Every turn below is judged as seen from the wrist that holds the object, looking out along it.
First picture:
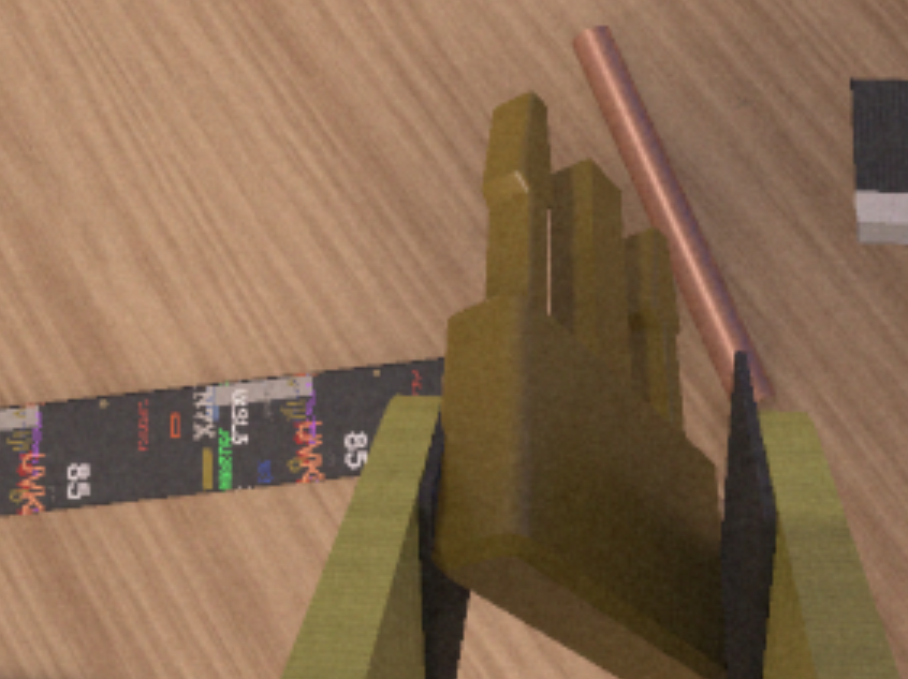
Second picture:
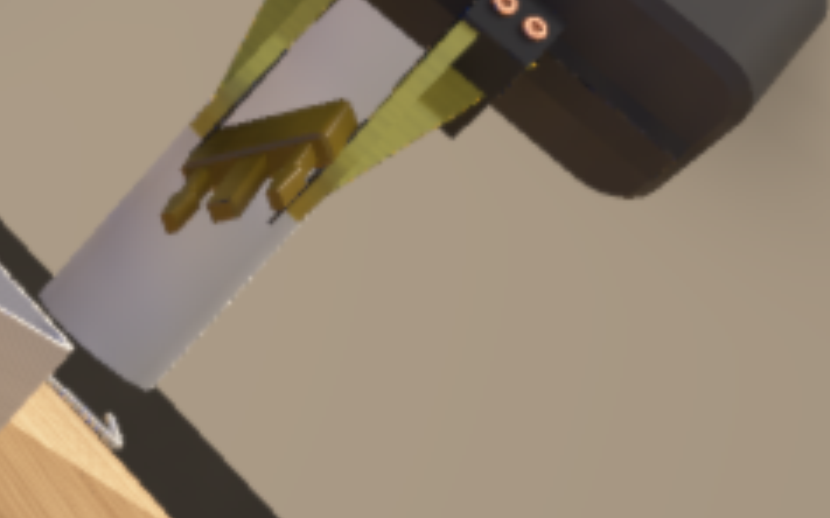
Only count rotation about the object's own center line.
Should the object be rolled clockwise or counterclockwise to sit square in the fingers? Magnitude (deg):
32° clockwise
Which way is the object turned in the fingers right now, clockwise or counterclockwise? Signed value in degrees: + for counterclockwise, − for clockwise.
32
